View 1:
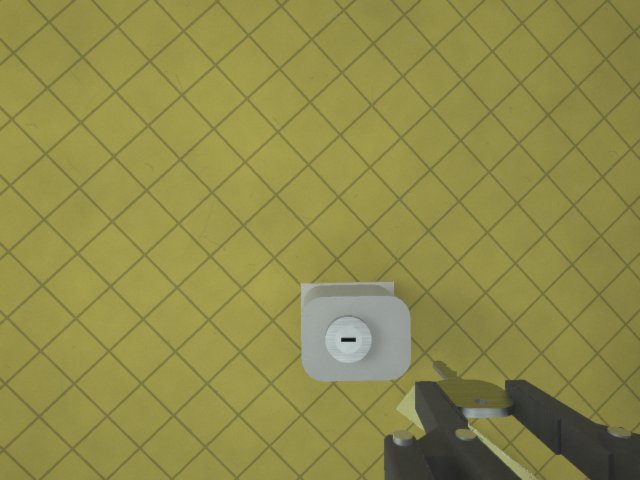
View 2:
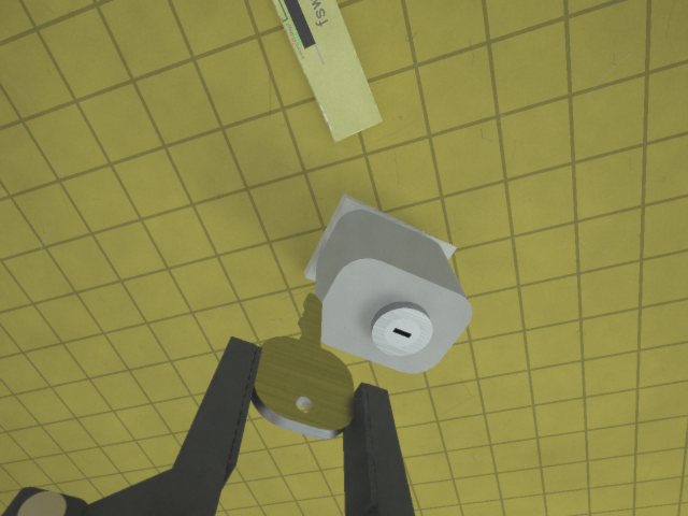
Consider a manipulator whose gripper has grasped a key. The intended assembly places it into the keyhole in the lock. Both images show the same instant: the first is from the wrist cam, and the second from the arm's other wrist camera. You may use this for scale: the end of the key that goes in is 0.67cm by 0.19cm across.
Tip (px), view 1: (438, 362)
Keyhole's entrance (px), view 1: (348, 339)
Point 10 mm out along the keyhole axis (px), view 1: (350, 346)
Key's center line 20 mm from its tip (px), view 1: (455, 380)
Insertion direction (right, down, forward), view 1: [0.00, -0.01, 1.00]
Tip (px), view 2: (311, 295)
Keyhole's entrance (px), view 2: (402, 332)
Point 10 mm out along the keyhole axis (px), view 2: (406, 352)
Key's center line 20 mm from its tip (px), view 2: (307, 339)
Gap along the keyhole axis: 10.9 mm
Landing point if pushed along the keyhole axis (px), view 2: (312, 277)
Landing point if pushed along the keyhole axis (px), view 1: (430, 355)
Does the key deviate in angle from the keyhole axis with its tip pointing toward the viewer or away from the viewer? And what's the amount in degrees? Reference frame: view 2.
0 degrees
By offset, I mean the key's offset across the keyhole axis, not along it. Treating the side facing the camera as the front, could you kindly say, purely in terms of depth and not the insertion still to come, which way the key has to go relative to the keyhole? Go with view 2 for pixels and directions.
Toward the back
